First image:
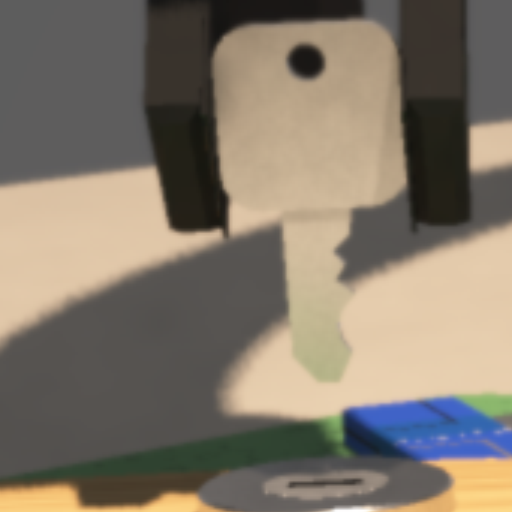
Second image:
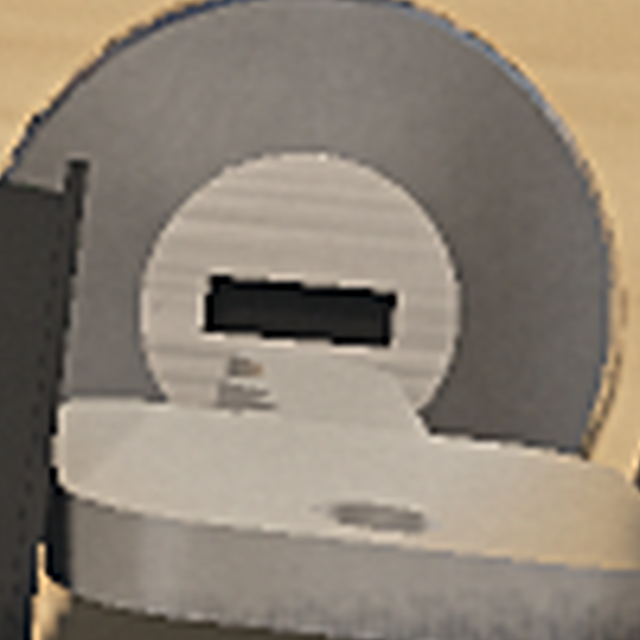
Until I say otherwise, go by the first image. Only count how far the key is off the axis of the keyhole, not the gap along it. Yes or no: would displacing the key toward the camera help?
Yes
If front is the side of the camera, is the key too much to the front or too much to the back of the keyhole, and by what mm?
Too much to the back, 0.6 mm.
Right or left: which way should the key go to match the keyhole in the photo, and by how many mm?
Left, 1.0 mm
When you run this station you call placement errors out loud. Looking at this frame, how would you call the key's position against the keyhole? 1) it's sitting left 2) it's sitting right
2
